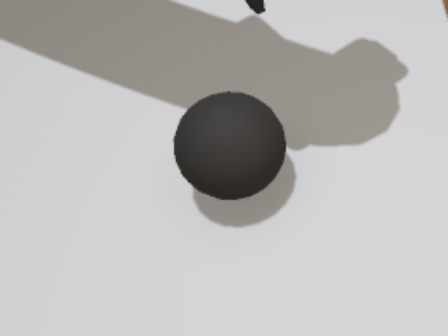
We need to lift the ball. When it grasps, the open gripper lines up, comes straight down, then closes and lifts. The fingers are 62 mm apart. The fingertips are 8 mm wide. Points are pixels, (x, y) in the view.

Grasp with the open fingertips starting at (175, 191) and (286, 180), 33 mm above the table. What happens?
A finger catches its edge, and pushes it aside.
